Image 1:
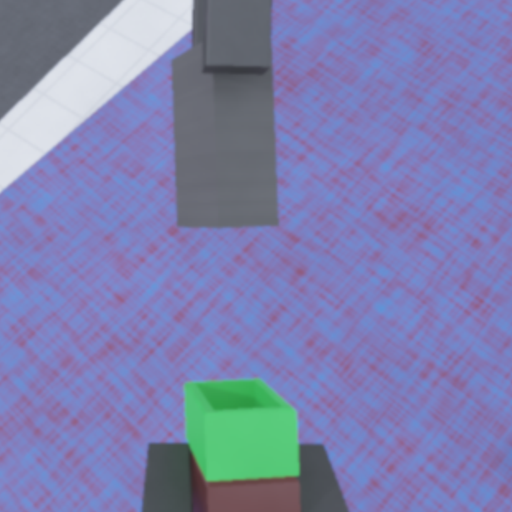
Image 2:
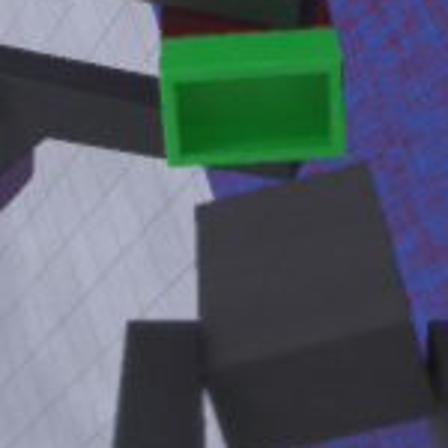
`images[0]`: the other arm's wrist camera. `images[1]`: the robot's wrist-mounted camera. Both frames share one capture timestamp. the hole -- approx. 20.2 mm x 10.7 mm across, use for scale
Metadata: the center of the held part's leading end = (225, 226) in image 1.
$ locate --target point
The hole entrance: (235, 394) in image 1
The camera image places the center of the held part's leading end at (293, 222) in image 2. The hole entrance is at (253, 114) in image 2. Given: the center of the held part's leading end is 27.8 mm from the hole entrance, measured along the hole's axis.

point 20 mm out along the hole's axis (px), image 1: (231, 273)
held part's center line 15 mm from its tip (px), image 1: (221, 139)
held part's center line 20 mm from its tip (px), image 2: (309, 327)
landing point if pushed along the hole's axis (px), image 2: (276, 111)
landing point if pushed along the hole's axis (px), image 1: (231, 390)

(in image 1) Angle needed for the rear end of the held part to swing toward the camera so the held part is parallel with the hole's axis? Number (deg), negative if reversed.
0

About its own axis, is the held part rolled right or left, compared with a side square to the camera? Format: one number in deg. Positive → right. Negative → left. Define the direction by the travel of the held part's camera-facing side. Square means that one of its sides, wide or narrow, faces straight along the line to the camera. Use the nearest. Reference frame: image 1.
+23

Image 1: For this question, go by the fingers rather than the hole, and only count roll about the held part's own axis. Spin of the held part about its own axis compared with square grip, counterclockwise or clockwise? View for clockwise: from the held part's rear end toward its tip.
counterclockwise

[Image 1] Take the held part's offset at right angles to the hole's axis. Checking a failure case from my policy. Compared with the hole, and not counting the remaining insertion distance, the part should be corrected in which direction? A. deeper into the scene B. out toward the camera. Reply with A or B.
B

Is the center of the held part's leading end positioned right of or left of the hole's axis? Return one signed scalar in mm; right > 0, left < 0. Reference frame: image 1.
-1

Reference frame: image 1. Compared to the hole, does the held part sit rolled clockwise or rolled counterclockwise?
counterclockwise

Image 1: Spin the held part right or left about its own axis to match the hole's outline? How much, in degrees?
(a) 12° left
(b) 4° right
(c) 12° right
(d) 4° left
a
